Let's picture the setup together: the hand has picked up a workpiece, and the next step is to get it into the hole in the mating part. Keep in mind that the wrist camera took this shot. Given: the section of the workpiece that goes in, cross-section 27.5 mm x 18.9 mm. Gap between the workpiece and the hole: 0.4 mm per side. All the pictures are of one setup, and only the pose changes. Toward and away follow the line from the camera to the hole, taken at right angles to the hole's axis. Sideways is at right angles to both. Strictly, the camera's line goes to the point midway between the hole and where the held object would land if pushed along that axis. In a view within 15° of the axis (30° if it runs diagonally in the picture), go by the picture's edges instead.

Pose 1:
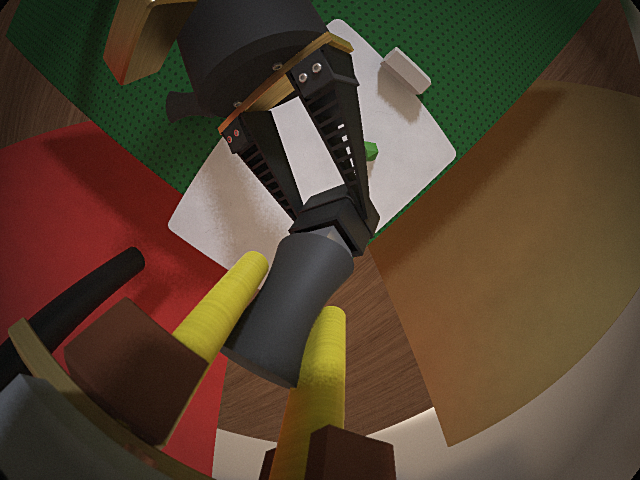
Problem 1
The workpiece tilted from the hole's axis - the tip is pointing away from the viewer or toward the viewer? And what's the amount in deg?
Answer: away, 0.5 deg

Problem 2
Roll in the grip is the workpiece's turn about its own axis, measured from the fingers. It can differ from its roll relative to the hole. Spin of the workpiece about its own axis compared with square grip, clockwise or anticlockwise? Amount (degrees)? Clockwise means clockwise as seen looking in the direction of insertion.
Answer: clockwise, 24.4 deg

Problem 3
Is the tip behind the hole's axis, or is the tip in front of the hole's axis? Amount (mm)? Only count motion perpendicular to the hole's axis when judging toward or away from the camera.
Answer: behind, 0.3 mm

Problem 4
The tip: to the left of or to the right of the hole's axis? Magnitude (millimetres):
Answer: left, 0.2 mm

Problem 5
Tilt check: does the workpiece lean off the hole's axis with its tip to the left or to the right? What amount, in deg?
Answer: right, 0.4 deg

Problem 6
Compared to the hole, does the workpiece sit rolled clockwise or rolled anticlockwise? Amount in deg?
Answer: 0.0 deg
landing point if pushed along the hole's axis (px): (323, 242)
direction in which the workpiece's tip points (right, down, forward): [0.40, -0.66, 0.63]

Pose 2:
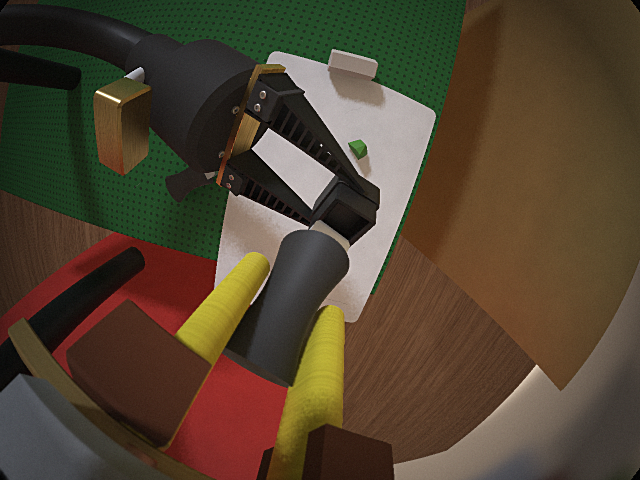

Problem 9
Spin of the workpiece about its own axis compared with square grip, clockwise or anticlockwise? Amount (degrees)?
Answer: anticlockwise, 0.5 deg

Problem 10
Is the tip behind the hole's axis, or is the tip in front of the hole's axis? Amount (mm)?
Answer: in front, 2.3 mm

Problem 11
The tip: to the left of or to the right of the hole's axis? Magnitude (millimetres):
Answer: left, 6.8 mm

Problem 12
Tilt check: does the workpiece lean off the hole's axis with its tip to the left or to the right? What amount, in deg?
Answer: right, 11.4 deg

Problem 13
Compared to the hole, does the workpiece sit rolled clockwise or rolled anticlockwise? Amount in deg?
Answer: anticlockwise, 0.5 deg
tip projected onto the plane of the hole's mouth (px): (327, 223)
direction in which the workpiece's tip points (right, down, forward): [0.40, -0.67, 0.62]

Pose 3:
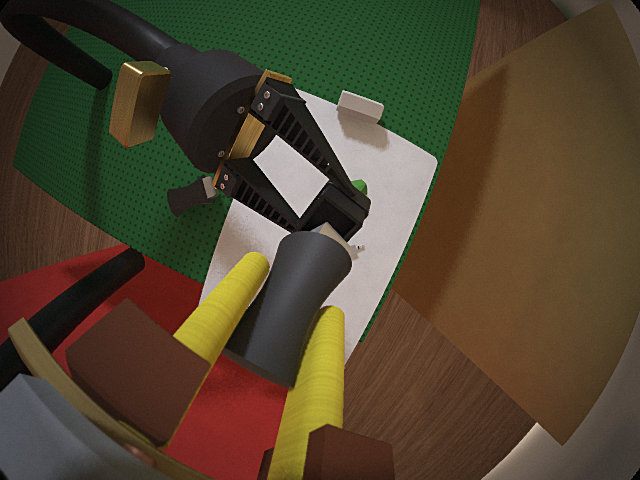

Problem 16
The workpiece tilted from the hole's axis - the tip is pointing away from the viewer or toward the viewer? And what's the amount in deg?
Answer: toward, 15.2 deg

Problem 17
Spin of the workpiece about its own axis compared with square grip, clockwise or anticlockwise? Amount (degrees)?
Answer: clockwise, 13.3 deg

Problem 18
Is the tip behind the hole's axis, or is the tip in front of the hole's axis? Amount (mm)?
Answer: behind, 1.7 mm

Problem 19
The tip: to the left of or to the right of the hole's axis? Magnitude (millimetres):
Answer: right, 1.7 mm

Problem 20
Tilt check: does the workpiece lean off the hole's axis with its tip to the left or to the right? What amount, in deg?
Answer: right, 2.3 deg

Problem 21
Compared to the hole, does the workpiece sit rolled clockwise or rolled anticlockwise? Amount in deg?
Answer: clockwise, 13.3 deg
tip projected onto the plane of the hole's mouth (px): (325, 235)
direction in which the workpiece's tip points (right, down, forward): [0.40, -0.67, 0.62]

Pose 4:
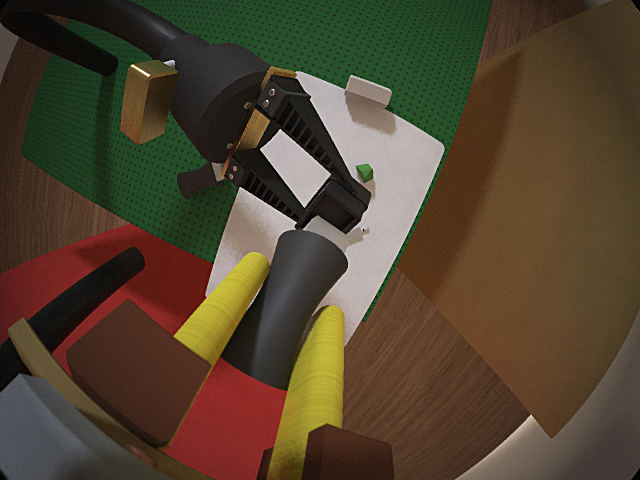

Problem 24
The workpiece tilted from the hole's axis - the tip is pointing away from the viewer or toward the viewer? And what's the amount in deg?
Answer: toward, 19.0 deg

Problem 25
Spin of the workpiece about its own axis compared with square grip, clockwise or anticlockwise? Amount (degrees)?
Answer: clockwise, 0.5 deg

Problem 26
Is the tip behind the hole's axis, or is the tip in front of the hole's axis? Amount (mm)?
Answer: in front, 7.6 mm

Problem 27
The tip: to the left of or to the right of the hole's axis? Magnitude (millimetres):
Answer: right, 1.3 mm

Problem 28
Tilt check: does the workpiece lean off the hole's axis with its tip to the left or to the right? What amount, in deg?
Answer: right, 0.5 deg

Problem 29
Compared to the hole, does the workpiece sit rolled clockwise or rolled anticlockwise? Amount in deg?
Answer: anticlockwise, 1.5 deg
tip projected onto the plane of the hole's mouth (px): (333, 214)
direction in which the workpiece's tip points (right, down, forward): [0.42, -0.77, 0.48]

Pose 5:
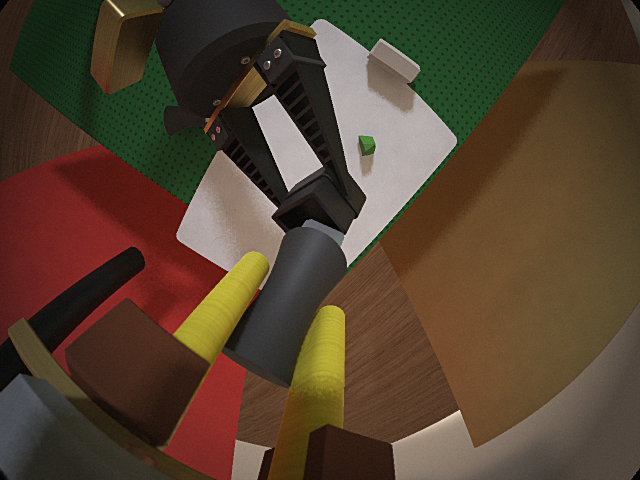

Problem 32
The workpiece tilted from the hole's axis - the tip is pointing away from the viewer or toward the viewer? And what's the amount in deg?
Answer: 0.0 deg

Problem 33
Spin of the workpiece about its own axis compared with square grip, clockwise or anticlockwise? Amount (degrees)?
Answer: anticlockwise, 18.8 deg

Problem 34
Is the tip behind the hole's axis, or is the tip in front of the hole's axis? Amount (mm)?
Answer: behind, 4.4 mm

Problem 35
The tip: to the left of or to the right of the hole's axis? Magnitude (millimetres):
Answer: right, 11.3 mm

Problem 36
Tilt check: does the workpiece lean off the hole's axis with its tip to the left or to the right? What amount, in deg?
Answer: 0.0 deg

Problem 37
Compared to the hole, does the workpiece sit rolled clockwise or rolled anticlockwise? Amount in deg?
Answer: anticlockwise, 36.7 deg
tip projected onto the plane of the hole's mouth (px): (322, 241)
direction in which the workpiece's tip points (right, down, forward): [0.40, -0.67, 0.62]
